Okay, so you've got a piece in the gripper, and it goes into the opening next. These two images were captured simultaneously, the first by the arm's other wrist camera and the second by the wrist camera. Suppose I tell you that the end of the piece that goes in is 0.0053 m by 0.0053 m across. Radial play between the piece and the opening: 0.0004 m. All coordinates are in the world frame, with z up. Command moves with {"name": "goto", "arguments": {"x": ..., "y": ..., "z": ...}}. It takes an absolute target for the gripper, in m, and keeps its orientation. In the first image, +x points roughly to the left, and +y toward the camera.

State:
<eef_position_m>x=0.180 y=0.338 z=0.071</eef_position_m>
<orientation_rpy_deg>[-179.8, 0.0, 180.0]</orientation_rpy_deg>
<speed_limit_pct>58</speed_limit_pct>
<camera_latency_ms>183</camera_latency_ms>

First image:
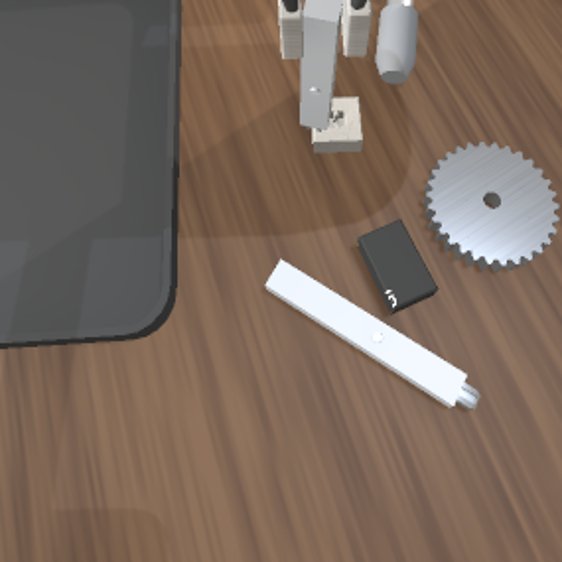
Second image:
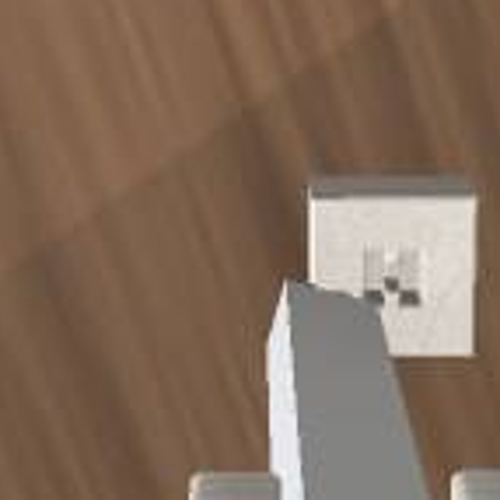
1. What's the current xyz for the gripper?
x=0.180 y=0.338 z=0.071
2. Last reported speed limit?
58%
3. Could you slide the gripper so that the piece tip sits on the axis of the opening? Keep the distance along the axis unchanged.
{"name": "goto", "arguments": {"x": 0.172, "y": 0.335, "z": 0.071}}
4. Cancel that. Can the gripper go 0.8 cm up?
{"name": "goto", "arguments": {"x": 0.180, "y": 0.338, "z": 0.079}}
